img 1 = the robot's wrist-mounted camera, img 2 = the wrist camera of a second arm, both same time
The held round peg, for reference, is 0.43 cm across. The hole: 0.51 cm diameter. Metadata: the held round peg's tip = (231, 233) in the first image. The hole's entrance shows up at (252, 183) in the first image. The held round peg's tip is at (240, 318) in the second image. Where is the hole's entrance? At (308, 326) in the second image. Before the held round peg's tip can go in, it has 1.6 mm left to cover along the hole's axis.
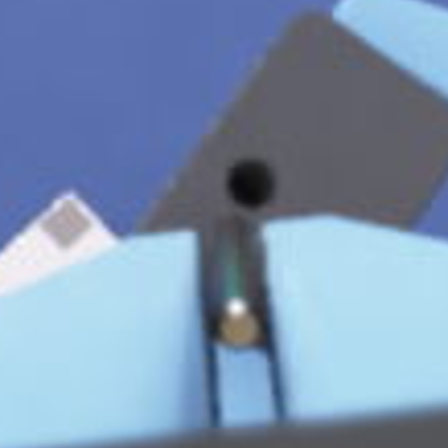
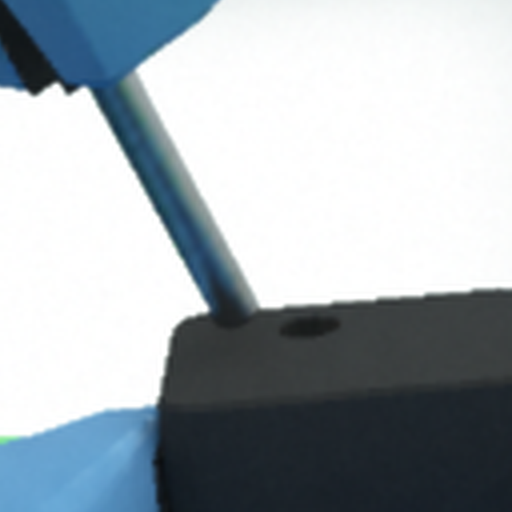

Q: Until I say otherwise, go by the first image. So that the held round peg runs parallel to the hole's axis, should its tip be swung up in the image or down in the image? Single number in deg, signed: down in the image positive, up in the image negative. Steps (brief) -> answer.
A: Tip at (231, 233)
30 mm back along its center line: (239, 327)
If it were straight, that would be at (278, 201)
The difference has a component of 124.5 px down in the image
At about 11.98 px/mm, that's 124.5 / 11.98 = 10.4 mm
Its back end leans asin(10.4 / 30) = 20° that way, so its tip points up in the image
Answer: 20
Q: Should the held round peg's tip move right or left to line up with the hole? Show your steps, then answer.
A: Tip at (231, 233), hole at (252, 183)
Gap along the axis ≈ 1.6 mm
Pushed straight in, it lands at (229, 235)
Its miss has a component of 22.3 px left
Scale that way ≈ 9.99 px/mm
Offset = 22.3 / 9.99 = 2.2 mm
Answer: right
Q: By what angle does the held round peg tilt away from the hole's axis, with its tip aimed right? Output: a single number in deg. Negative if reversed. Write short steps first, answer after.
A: Tip at (231, 233)
30 mm back along its center line: (239, 327)
If it were straight, that would be at (278, 201)
The difference has a component of 34.8 px left
At about 11.9 px/mm, that's 34.8 / 11.9 = 2.9 mm
Its back end leans asin(2.9 / 30) = 6° that way, so its tip points right
Answer: 6
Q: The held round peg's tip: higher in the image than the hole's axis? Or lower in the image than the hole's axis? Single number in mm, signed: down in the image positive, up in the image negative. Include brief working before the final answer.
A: Tip at (231, 233), hole at (252, 183)
Gap along the axis ≈ 1.6 mm
Pushed straight in, it lands at (229, 235)
Its miss has a component of 51.6 px down in the image
Scale that way ≈ 9.98 px/mm
Offset = 51.6 / 9.98 = 5.2 mm
Answer: 5.2
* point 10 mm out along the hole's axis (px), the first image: (267, 171)
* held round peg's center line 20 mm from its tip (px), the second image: (131, 115)
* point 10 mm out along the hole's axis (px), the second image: (297, 213)
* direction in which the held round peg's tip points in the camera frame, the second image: [0.39, 0.83, 0.41]
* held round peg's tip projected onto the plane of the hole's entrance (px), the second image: (242, 336)
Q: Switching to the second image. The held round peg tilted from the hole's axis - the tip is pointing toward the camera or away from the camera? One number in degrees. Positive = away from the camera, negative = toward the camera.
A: 6
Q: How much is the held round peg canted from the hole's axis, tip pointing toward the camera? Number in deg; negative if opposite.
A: -6
